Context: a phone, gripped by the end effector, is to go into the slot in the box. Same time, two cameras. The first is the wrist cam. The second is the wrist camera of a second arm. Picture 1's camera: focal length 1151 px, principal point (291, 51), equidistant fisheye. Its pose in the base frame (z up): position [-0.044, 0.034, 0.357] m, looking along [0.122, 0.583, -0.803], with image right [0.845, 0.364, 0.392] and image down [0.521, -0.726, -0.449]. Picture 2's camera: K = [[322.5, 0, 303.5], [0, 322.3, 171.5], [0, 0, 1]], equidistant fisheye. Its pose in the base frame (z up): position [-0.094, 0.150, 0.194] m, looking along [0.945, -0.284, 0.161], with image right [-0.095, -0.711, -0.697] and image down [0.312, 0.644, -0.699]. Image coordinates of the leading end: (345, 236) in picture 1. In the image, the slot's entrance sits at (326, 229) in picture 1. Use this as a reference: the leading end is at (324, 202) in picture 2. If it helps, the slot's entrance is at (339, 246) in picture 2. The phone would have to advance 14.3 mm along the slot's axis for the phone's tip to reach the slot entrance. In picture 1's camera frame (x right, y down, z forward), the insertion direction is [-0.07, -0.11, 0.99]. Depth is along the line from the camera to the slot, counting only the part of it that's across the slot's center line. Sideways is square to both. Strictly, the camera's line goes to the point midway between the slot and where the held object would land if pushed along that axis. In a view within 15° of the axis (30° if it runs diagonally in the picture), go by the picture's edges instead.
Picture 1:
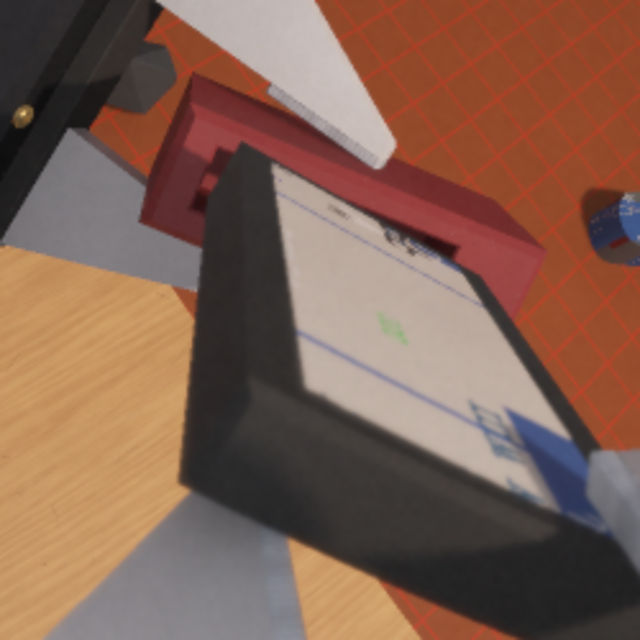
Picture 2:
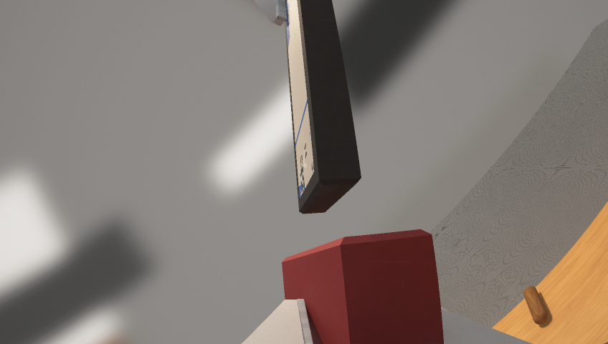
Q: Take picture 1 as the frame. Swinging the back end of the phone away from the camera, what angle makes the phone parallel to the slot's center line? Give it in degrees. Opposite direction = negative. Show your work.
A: If it were straight, the phone would be seen about 17° from end-on
It's seen about 16° from end-on
Its back end leans 17 - 16 = 1° nearer to the camera, so its leading end points further from the camera
Answer: +1

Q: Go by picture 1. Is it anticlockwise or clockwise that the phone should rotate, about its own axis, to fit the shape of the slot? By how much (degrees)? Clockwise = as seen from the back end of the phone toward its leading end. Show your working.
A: Across its leading end, its midline runs from (332, 257) to (359, 214)
Matched to the slot, that would run from (335, 258) to (356, 213)
So it's rolled about 7° clockwise
Answer: Anticlockwise, 7°

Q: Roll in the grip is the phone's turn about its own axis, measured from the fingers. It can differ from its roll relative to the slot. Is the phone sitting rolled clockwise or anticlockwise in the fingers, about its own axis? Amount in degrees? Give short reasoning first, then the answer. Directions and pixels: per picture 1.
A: Across its leading end, its midline runs from (332, 257) to (359, 214)
Square in the fingers, that would run from (345, 260) to (346, 211)
So it's rolled about 30° clockwise
Answer: Clockwise, 30°

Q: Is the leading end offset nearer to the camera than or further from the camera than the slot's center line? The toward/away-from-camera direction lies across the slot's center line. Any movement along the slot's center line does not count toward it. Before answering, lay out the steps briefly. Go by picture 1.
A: Picture 1: leading end at (345, 236), slot at (326, 229)
Picture 2: leading end at (324, 202), slot at (339, 246)
Let g be the gap along the axis, d the offset away from picture 1's camera, and s the offset to the right in picture 1
s ≈ 2.6 mm
In picture 1 it looks 2.2 mm out along the axis: 0.28 g + 0.96 d - 0.02 s = 2.2
In picture 2 it looks 14.3 mm out along the axis: 1.0 g - 0.06 d - 0.03 s = 14.3
Solving: g = 14.3 mm, d = -1.8 mm
Answer: Nearer

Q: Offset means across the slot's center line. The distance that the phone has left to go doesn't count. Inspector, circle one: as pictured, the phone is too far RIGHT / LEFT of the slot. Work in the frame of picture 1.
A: Right

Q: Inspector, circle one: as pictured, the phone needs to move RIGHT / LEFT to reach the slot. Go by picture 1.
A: Left

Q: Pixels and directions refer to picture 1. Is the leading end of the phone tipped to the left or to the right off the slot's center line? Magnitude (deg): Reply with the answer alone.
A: Right, 1°
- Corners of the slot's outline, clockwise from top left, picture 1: (217, 148), (457, 247), (429, 305), (190, 209)
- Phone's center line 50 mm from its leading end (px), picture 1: (384, 343)
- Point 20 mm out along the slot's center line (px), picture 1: (339, 262)
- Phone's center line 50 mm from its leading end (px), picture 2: (309, 66)
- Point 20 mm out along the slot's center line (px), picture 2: (332, 183)
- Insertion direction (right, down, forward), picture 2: [0.09, 0.95, -0.30]
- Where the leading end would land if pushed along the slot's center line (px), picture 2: (329, 247)
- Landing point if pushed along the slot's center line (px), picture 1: (336, 214)

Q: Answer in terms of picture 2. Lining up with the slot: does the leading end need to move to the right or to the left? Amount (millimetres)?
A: Right, 3.1 mm
